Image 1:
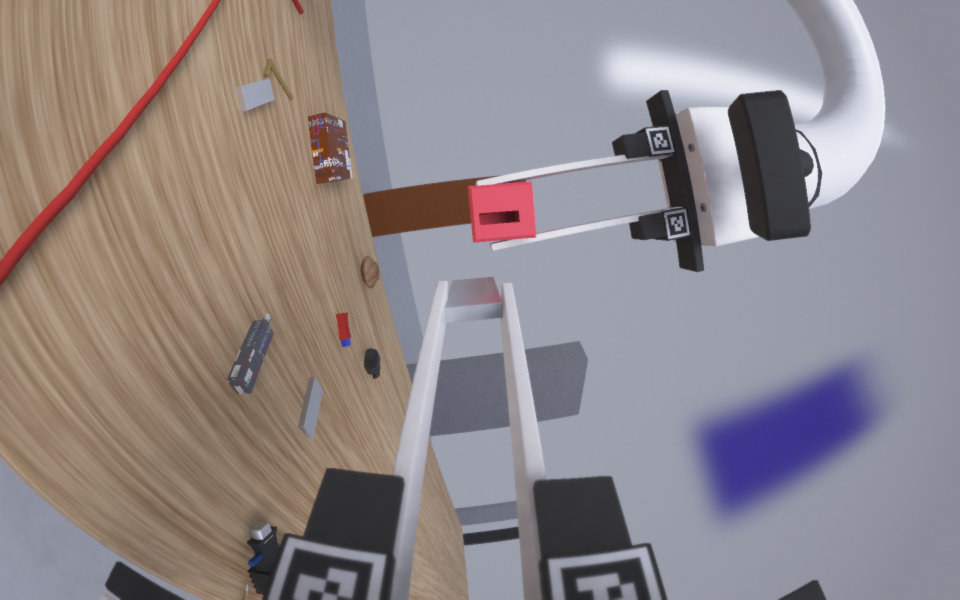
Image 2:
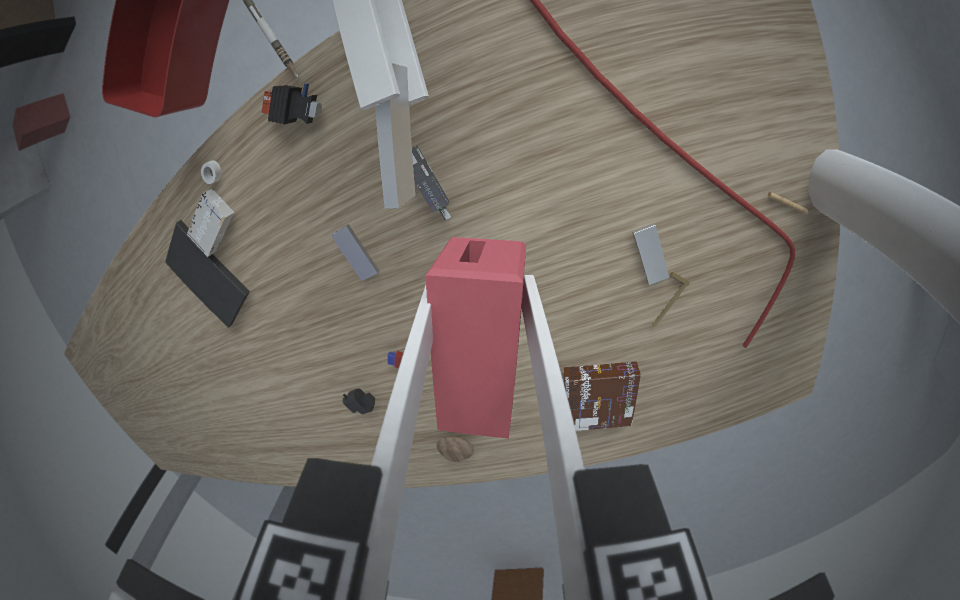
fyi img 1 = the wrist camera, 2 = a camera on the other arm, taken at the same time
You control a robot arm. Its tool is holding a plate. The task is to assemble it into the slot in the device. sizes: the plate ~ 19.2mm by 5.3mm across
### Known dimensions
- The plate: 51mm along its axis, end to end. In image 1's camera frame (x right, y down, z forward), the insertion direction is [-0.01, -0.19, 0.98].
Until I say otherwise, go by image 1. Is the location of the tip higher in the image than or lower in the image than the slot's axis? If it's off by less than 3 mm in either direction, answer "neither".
Lower
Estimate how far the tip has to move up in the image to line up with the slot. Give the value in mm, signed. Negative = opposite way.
+31.2
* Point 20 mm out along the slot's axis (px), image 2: [473, 191]
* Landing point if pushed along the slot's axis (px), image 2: [402, 232]
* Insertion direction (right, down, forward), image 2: [-0.01, 0.88, 0.48]
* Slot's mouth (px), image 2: [473, 250]
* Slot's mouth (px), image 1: [499, 217]
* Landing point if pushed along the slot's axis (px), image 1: [473, 280]
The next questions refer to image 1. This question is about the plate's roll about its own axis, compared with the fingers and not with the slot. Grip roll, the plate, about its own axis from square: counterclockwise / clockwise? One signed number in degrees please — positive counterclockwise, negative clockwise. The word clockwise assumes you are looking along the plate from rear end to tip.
+7
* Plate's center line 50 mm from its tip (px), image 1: [474, 312]
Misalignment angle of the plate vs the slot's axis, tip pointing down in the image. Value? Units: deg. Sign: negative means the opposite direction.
-2
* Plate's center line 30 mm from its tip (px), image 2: [394, 122]
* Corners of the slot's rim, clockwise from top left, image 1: [478, 213], [518, 210], [519, 222], [479, 225]
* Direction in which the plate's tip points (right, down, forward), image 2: [0.03, 0.88, 0.48]
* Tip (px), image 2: [400, 202]
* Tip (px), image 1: [473, 283]
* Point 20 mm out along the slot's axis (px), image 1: [502, 216]
